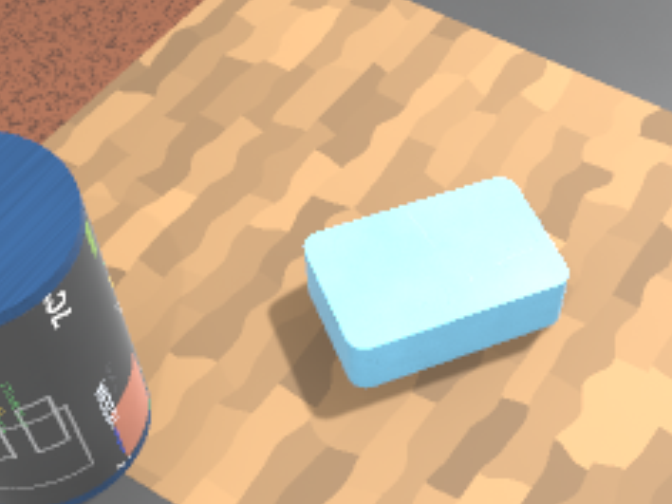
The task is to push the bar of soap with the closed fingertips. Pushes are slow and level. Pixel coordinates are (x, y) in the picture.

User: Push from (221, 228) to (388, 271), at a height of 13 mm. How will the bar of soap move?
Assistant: It slides, and turns counterclockwise by about 15° (seen from above).
